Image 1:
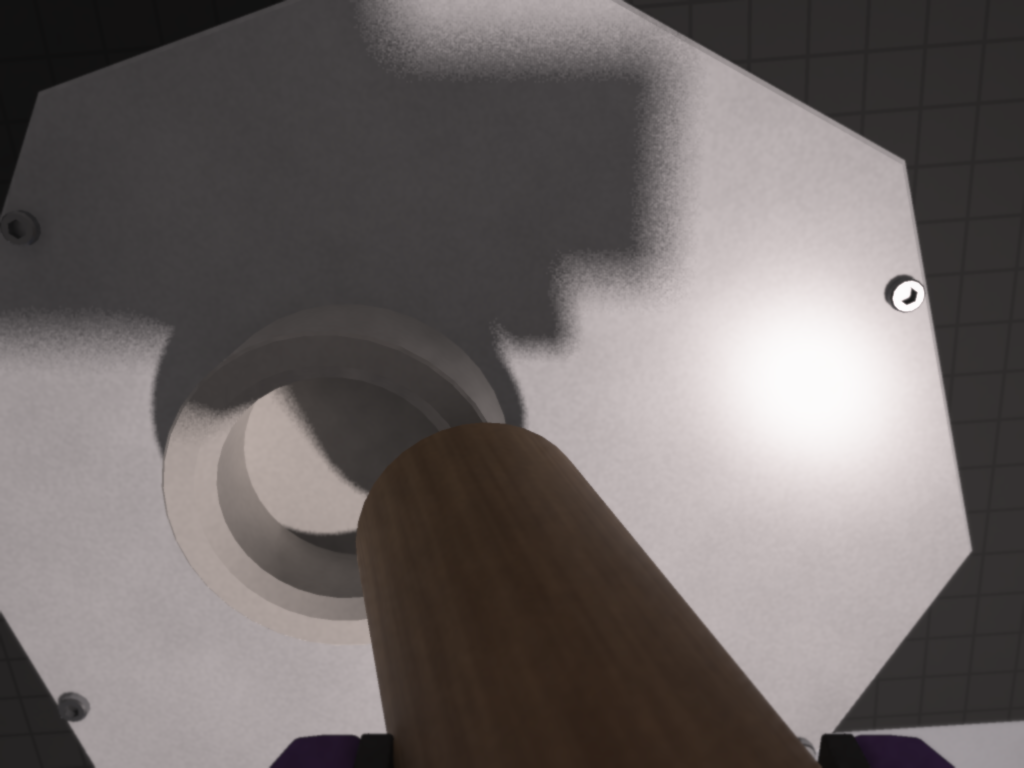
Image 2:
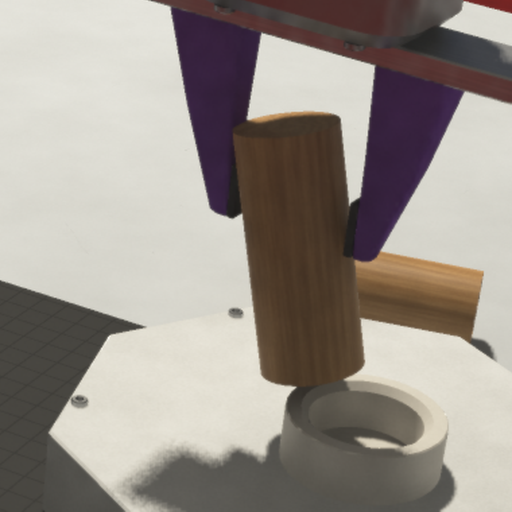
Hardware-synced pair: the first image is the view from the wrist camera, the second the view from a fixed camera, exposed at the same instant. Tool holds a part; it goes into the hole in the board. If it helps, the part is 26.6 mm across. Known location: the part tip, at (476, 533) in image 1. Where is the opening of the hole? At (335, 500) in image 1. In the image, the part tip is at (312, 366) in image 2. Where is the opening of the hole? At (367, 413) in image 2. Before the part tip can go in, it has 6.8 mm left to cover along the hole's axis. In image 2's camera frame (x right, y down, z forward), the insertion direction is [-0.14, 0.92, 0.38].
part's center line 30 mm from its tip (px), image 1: (560, 716)
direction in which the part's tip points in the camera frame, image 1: [-0.26, -0.31, 0.92]
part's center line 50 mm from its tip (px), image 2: (292, 176)
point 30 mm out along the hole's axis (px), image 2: (384, 306)
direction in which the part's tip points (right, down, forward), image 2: [0.09, 0.96, 0.27]
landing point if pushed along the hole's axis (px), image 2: (309, 390)
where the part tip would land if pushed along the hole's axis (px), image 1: (478, 506)
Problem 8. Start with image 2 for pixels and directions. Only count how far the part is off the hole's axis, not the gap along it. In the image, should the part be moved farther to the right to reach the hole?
Yes
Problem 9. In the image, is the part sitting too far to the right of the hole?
No
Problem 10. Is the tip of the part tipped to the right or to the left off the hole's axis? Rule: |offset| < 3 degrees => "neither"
right
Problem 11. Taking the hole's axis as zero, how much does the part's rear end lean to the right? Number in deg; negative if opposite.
-14
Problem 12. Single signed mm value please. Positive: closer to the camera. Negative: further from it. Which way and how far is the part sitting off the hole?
-7.3
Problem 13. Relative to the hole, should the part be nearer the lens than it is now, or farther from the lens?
Nearer
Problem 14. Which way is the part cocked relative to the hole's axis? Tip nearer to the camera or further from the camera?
nearer
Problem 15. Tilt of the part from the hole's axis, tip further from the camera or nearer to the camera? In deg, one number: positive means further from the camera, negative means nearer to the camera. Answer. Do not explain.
-6
